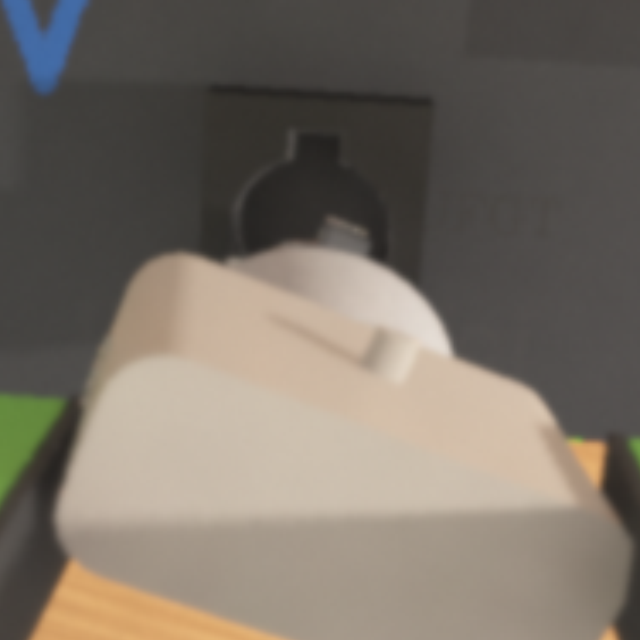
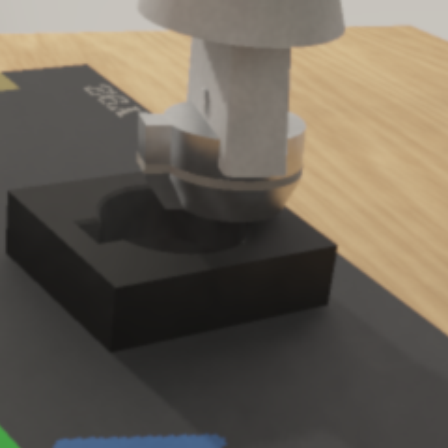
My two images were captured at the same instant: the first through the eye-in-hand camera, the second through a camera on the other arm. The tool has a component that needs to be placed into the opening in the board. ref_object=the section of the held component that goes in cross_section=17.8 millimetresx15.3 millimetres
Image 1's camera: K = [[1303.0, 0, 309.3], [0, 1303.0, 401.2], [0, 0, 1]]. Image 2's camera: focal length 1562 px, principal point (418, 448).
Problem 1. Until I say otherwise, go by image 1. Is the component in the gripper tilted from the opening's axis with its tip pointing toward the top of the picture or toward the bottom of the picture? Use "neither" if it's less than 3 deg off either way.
neither
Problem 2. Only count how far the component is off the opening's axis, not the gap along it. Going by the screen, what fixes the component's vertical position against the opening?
Bring it higher
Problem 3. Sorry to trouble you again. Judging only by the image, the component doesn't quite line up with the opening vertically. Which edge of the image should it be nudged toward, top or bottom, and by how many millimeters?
Top, 6.9 mm
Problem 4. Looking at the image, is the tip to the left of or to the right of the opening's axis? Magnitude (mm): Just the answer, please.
left, 0.7 mm
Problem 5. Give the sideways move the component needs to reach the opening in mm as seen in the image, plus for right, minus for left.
+0.7 mm
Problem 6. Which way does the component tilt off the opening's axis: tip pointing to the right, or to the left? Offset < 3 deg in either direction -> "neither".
left
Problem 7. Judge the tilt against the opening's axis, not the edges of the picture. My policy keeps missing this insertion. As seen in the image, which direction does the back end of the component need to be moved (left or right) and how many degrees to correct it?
Left, 6 degrees
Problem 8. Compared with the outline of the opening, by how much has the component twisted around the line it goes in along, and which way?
Clockwise, 20°.
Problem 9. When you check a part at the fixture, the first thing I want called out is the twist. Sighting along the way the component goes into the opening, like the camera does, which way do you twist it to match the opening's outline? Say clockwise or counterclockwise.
counterclockwise
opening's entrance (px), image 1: (311, 237)
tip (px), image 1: (304, 304)
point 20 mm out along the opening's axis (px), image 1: (300, 286)
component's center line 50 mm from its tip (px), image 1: (344, 507)
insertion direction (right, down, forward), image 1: [0.05, -0.34, 0.94]
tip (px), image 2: (230, 203)
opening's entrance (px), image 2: (174, 217)
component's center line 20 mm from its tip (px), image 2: (241, 23)
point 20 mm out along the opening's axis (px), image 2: (192, 41)
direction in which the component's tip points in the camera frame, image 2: [-0.11, 0.88, 0.47]
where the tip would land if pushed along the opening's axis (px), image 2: (229, 210)
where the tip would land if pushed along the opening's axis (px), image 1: (304, 302)
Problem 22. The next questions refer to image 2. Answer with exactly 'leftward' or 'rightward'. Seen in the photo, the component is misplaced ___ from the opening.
rightward
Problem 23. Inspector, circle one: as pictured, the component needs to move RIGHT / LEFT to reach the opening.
Left
